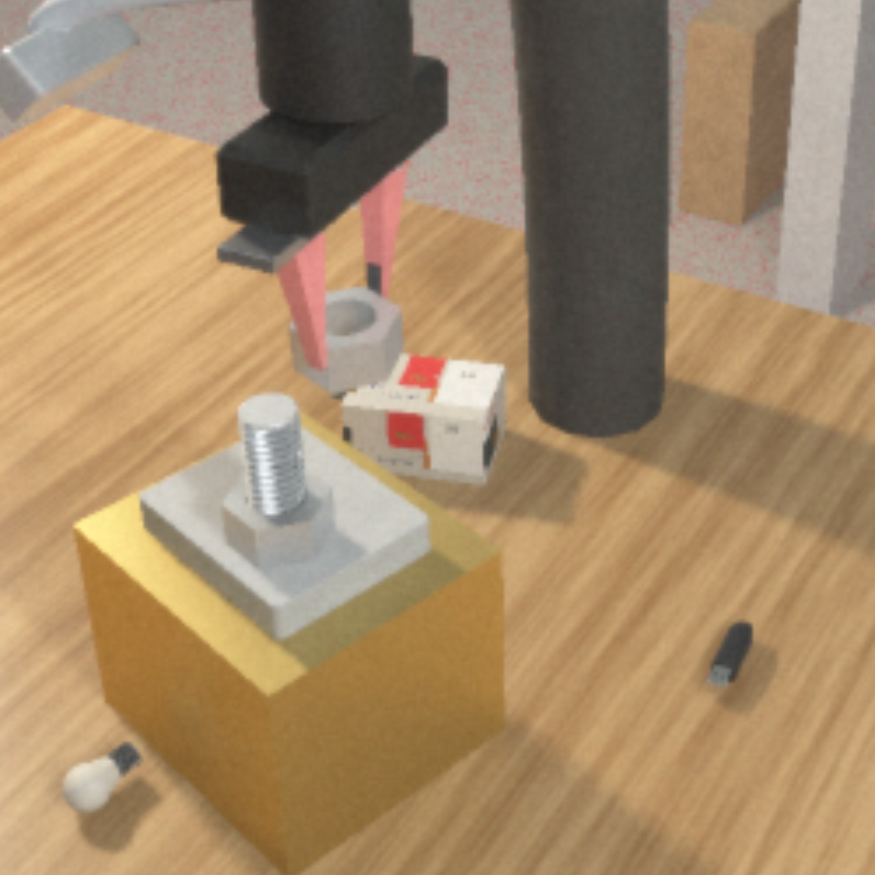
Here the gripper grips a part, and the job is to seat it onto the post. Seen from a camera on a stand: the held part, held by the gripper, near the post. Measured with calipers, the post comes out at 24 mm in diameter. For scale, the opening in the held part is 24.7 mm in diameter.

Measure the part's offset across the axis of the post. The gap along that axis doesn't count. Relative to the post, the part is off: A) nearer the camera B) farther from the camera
B
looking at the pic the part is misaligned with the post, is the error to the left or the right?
to the right
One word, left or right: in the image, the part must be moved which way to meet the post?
left
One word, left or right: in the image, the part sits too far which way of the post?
right
